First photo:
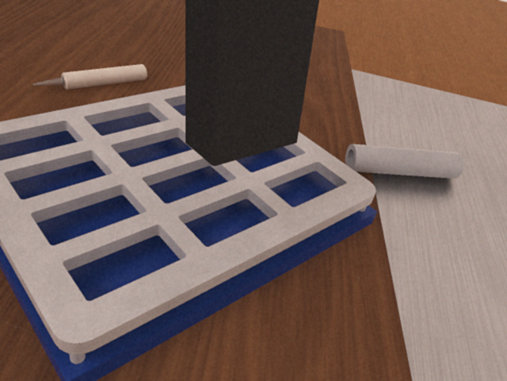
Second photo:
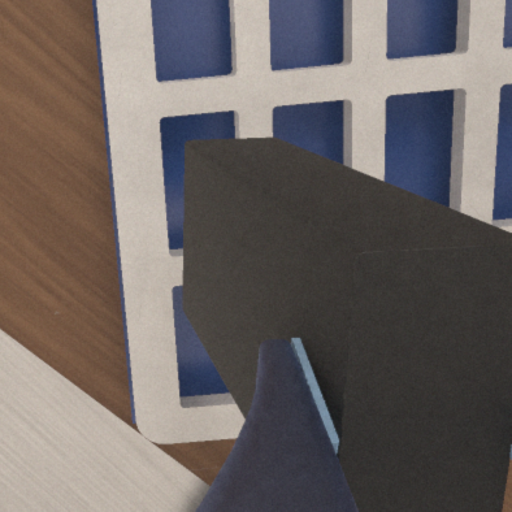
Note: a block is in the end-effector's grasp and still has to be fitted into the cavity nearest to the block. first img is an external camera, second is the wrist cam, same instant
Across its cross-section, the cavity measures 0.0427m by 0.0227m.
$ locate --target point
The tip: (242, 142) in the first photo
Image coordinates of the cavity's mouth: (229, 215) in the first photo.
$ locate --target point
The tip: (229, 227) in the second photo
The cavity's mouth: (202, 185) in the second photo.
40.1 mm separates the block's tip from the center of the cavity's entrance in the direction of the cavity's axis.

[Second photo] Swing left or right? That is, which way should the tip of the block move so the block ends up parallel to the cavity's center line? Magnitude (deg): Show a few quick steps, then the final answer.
Tip at (229, 227)
50 mm back along its center line: (323, 315)
If it were straight, that would be at (289, 321)
The difference has a component of 33.5 px right
At about 6.25 px/mm, that's 33.5 / 6.25 = 5.4 mm
Its tail end leans asin(5.4 / 50) = 6° that way, so its tip points left
Answer: 6 degrees right

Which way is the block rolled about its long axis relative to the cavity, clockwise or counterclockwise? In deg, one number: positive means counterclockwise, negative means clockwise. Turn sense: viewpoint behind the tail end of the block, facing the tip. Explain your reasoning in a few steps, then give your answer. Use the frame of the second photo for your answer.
Across its tip, its midline runs from (226, 309) to (231, 138)
Matched to the cavity, that would run from (233, 309) to (224, 139)
So it's rolled about 5° clockwise
Answer: -5
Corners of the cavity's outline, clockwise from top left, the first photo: (177, 216), (249, 188), (279, 214), (206, 247)
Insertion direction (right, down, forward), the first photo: [-0.16, 0.77, 0.62]
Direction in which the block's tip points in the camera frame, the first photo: [-0.09, 0.82, 0.56]
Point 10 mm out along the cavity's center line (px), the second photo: (208, 194)
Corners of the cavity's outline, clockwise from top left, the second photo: (159, 117), (238, 109), (244, 250), (169, 257)
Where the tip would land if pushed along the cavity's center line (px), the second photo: (202, 185)
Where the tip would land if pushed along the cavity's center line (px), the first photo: (229, 215)
